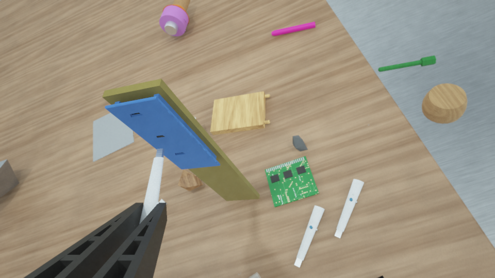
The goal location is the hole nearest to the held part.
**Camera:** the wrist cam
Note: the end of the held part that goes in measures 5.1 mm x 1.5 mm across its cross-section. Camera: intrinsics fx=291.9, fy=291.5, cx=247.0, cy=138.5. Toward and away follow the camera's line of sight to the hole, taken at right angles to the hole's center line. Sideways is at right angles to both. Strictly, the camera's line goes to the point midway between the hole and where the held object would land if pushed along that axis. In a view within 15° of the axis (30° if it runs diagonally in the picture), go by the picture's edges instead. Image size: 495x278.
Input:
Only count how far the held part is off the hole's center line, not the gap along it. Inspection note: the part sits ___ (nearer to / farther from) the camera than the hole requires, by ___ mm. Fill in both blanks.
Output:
Farther from, 6.3 mm

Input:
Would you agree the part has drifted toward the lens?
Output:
No

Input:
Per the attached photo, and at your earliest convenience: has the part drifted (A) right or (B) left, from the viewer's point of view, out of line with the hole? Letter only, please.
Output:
A

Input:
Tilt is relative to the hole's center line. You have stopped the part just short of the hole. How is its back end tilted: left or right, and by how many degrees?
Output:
Right, 2.0°

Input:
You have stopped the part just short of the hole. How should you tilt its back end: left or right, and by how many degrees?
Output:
Left, 2.0°

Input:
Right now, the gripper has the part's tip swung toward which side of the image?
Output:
Left
